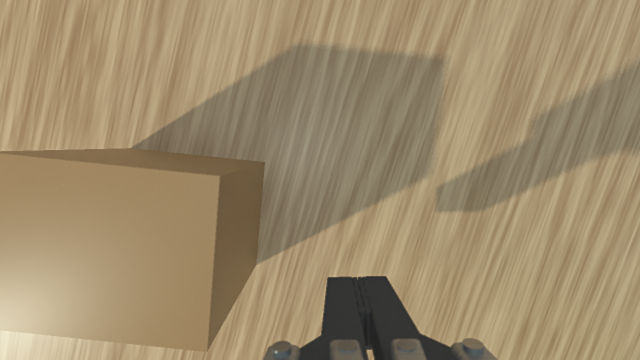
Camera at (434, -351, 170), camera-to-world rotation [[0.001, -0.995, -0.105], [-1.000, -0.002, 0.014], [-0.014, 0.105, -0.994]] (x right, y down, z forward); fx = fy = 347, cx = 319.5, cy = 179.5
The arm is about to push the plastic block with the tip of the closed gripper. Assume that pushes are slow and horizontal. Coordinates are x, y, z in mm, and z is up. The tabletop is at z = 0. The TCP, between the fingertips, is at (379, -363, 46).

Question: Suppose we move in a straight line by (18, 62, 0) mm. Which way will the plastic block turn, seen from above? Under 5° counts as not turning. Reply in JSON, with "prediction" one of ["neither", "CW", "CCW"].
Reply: {"prediction": "neither"}
